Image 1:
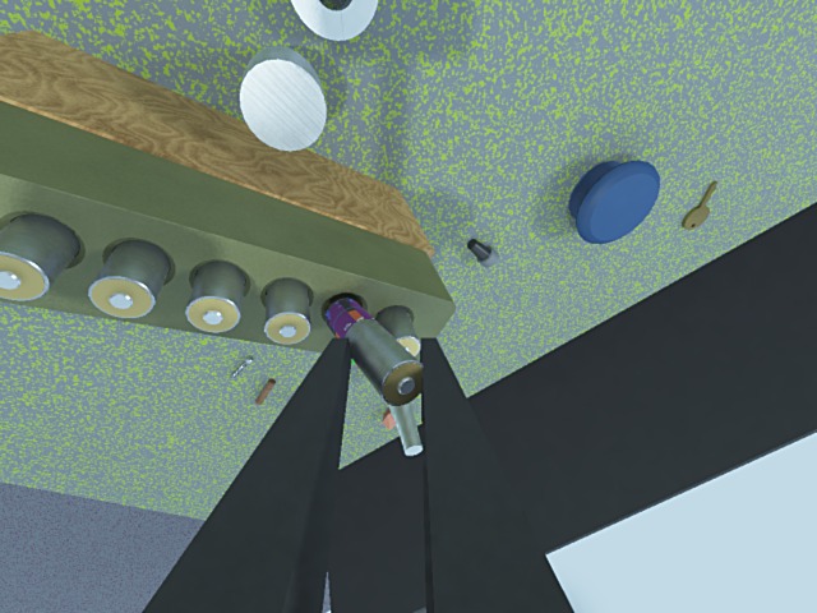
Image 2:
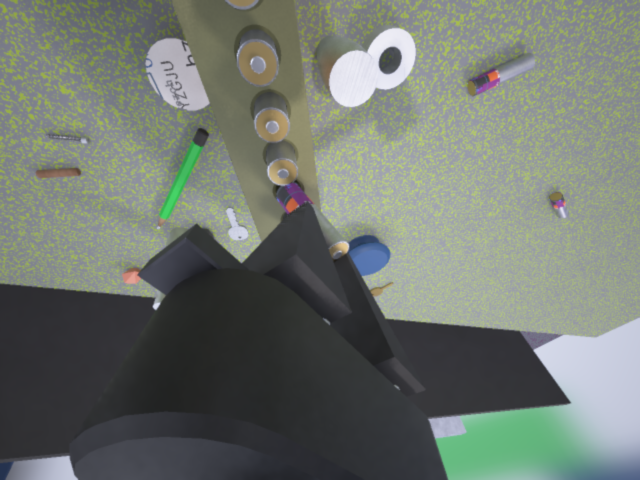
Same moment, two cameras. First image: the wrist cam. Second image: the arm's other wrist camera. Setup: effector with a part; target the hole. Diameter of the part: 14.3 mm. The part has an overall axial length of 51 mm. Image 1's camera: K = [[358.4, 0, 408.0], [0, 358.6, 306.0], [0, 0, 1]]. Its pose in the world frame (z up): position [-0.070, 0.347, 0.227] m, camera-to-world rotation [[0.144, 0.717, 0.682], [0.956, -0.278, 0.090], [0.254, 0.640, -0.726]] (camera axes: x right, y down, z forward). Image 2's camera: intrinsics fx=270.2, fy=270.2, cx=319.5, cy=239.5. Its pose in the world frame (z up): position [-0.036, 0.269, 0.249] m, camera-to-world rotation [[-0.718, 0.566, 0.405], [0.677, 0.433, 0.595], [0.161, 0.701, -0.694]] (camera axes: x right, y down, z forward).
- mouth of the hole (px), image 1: (344, 310)
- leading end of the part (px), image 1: (343, 315)
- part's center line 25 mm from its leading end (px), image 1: (369, 344)
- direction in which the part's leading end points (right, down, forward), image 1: [-0.48, -0.35, 0.80]
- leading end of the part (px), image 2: (287, 192)
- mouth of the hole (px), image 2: (288, 190)
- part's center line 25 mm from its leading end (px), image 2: (309, 220)
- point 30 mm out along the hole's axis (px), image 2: (293, 226)
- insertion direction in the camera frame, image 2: [-0.16, -0.70, 0.69]
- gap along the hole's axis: 0.25 cm
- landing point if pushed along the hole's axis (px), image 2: (287, 190)
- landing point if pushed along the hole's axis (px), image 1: (342, 311)

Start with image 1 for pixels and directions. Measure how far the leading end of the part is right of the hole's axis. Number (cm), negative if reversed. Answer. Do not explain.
-0.08

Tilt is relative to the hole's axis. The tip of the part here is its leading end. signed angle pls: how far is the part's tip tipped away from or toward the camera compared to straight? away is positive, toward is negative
+16°

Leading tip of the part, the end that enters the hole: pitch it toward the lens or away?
Toward the lens

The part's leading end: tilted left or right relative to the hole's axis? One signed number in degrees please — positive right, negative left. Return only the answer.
-15

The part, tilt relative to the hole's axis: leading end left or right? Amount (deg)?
15 deg left
